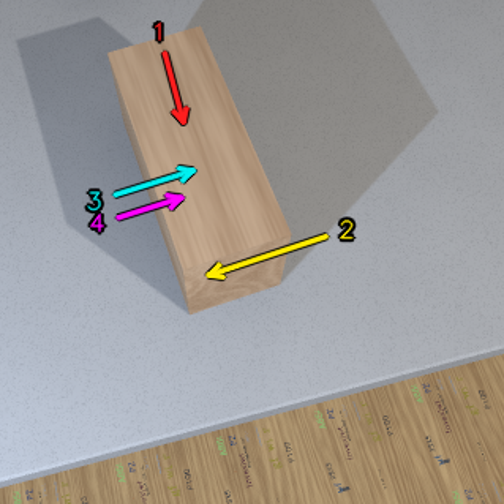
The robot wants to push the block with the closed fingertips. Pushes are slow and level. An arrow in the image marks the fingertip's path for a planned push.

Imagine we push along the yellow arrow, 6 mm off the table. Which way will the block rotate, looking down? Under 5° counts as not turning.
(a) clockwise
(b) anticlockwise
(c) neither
a

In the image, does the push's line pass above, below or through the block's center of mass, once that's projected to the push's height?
Below it

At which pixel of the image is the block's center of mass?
(195, 170)

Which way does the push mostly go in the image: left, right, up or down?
left

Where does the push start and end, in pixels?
From (326, 236) to (209, 275)
